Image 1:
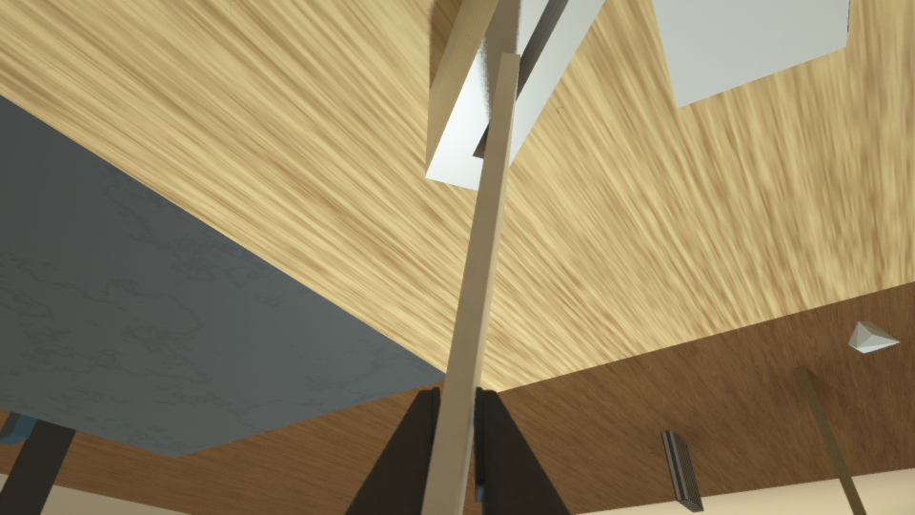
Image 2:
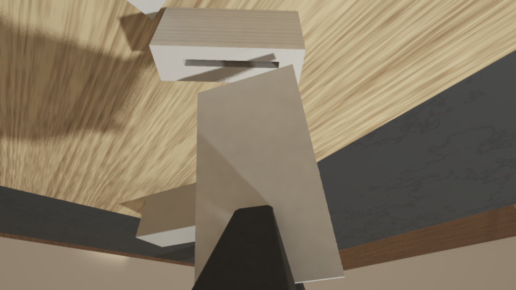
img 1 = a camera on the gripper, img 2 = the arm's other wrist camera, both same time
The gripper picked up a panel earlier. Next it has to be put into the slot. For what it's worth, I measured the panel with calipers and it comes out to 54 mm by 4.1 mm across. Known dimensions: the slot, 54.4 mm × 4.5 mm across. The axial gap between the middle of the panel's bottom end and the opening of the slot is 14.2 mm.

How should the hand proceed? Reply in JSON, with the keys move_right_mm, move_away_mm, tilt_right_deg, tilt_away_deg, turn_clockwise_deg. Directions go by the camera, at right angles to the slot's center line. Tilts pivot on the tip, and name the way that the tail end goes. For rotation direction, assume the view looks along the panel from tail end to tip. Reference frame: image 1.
{"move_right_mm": 4.4, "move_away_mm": -6.5, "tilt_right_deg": 9, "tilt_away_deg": -2, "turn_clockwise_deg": 19}
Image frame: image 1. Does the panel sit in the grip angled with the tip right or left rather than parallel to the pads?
right
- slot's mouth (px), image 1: (515, 86)
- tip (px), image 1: (503, 141)
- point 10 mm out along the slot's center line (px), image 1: (517, 109)
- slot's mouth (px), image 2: (231, 63)
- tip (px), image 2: (244, 81)
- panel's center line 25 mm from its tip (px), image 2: (248, 118)
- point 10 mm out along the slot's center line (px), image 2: (230, 74)
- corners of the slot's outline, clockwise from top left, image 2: (182, 59), (279, 61), (278, 68), (184, 65)
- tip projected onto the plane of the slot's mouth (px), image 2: (245, 65)
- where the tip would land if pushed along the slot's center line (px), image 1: (500, 108)
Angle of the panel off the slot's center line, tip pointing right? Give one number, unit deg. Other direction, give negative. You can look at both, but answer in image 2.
-7
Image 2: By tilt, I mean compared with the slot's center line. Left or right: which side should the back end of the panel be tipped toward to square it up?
Left
